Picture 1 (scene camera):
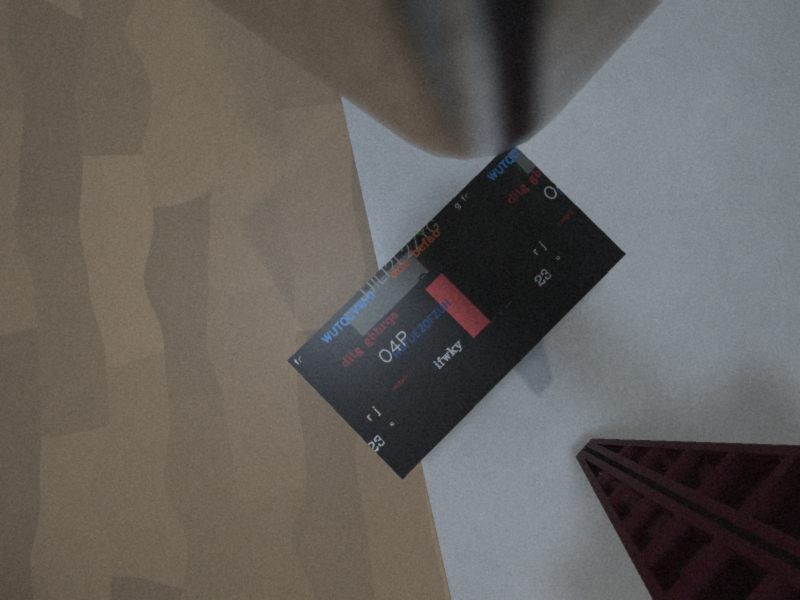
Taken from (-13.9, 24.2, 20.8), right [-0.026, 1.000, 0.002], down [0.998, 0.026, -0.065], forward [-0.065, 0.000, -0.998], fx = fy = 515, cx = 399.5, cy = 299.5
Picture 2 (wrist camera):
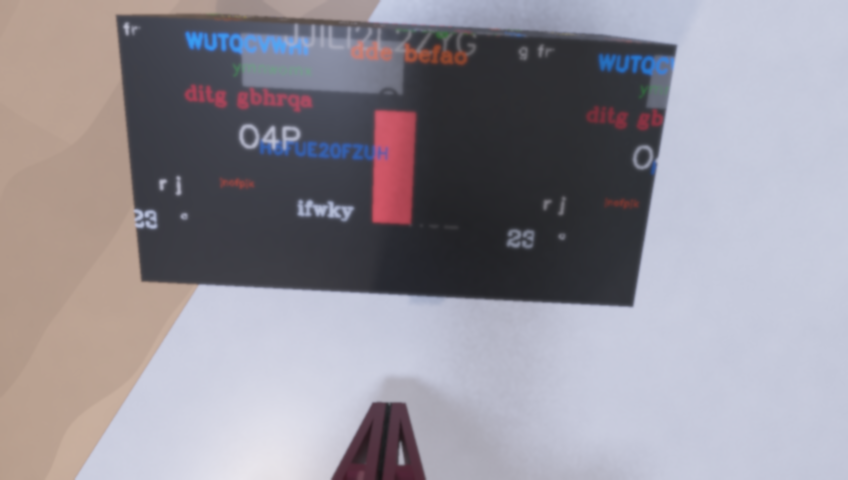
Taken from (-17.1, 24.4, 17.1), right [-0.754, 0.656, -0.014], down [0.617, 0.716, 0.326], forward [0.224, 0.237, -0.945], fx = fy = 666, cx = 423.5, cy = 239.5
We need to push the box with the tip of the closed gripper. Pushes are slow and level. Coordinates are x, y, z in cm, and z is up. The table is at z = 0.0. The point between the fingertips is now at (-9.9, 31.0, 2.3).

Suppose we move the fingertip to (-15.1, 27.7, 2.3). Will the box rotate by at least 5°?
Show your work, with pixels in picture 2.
The push goes from (389, 410) to (462, 187).
In picture 2, it goes mostly up.
The center of mass is at (399, 143).
The push's line passes right of the center of mass.
Pushing up, right of the center of mass, turns it counterclockwise.
Answer: Yes
